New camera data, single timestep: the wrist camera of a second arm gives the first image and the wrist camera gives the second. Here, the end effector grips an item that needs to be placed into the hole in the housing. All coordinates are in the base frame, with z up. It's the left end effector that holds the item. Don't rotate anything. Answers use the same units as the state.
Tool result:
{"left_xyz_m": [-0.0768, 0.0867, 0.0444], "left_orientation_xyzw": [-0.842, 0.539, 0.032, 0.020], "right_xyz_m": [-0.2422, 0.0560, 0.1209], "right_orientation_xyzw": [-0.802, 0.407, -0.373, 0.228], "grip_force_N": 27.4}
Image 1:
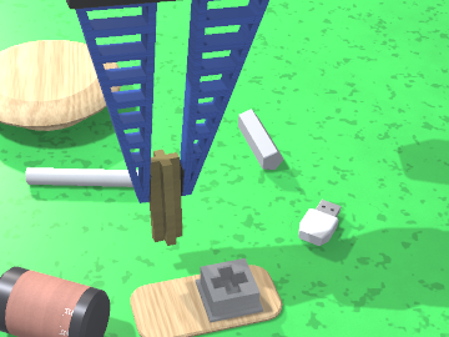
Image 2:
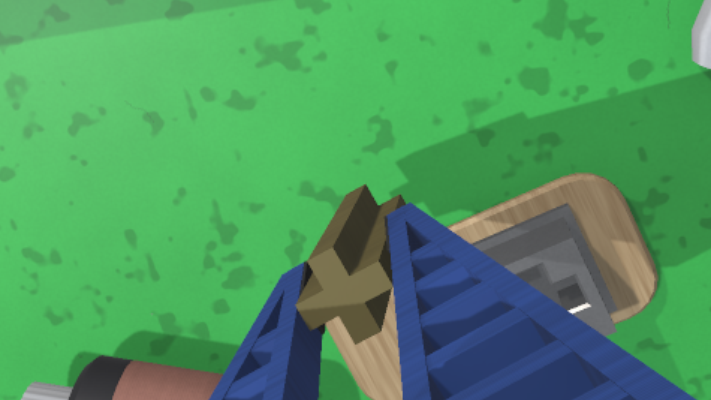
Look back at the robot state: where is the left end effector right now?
[-0.0768, 0.0867, 0.0444]

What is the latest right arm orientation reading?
[-0.802, 0.407, -0.373, 0.228]
